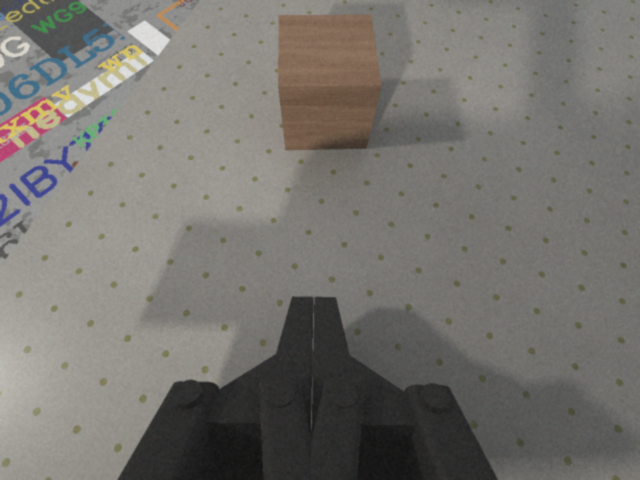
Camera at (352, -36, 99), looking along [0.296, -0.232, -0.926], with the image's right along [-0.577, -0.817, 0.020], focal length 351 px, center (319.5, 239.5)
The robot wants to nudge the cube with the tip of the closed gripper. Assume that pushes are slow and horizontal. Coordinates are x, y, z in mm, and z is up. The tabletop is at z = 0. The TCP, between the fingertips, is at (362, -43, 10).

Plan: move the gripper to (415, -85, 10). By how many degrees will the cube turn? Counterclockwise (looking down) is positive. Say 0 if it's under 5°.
0

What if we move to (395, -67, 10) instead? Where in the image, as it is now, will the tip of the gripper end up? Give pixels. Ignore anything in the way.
(315, 187)

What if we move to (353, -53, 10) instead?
(364, 336)

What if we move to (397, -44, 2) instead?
(247, 233)
